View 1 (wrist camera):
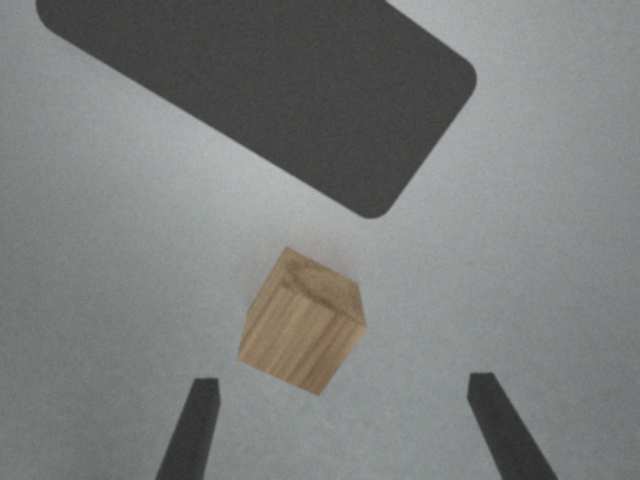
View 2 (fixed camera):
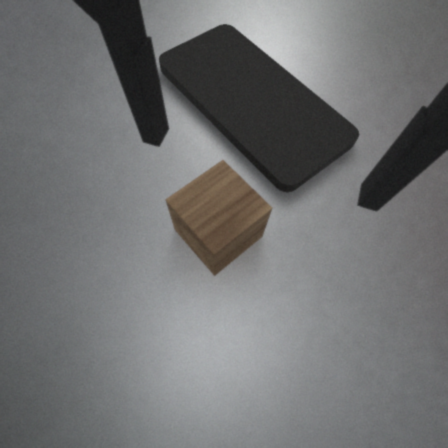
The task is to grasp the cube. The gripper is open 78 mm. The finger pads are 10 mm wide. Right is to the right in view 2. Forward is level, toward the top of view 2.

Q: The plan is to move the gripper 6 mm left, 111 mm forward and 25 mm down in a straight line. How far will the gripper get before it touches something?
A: All the way
